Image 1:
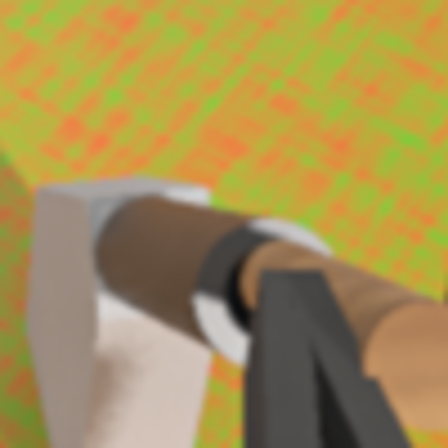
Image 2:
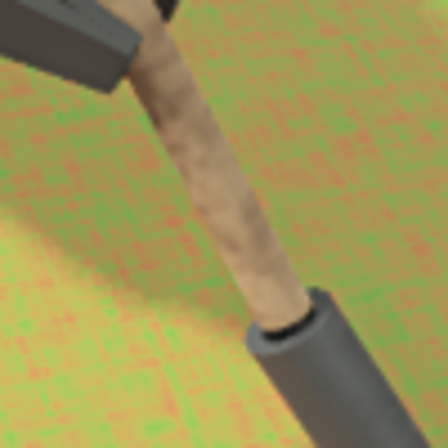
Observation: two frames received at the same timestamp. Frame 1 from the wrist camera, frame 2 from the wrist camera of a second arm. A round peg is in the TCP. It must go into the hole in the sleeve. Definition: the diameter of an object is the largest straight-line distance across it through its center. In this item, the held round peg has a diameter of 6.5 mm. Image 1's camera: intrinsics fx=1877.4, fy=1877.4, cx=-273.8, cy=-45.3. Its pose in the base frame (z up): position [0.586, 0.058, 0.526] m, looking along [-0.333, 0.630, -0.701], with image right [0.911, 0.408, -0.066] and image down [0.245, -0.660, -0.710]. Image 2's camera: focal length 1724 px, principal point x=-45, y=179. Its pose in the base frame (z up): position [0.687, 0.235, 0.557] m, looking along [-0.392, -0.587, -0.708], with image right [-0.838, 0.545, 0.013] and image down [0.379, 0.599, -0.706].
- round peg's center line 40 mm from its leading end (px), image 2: x=125, y=13
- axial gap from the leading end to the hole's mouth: 0.17 cm
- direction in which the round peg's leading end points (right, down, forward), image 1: [0.14, 0.08, 0.99]
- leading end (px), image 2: x=285, y=314
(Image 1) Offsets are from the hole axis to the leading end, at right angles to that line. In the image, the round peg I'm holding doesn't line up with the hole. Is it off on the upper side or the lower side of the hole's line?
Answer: upper
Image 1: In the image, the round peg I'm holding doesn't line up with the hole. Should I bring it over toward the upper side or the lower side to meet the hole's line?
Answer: lower
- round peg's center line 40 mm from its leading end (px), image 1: x=399, y=347
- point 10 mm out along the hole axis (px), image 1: x=309, y=309
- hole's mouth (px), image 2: x=288, y=321
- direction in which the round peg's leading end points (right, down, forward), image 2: [0.48, 0.84, 0.24]
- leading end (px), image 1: x=286, y=283
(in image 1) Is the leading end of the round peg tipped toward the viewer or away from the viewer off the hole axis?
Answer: away
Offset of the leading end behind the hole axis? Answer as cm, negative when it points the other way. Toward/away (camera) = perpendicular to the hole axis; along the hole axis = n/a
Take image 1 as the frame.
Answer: 0.03
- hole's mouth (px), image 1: x=270, y=295
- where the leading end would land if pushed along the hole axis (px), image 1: x=279, y=281
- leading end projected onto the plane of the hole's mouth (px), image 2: x=292, y=324
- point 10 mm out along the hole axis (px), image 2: x=244, y=256
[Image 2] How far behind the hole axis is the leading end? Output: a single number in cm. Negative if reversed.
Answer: -0.13
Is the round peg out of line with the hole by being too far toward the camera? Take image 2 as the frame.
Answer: Yes
